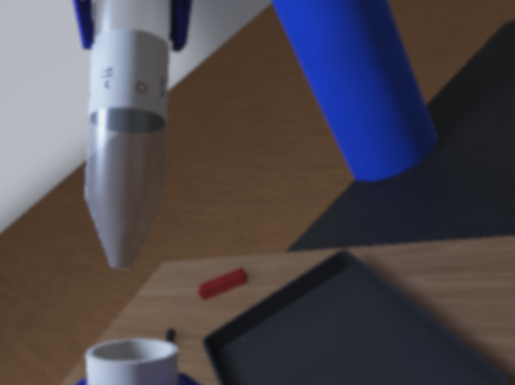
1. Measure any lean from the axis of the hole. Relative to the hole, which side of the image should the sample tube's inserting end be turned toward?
Right
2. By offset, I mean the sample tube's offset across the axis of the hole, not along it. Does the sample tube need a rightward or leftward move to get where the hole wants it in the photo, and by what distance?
Rightward, 2.1 mm
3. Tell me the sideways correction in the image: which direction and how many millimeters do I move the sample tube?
Right, 2.1 mm
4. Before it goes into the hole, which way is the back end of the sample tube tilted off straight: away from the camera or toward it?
The back end is tilted 10° away from the camera.
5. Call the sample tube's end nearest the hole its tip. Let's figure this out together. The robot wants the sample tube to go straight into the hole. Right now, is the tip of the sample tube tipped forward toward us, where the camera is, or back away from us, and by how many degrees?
Forward toward us, 10 degrees.
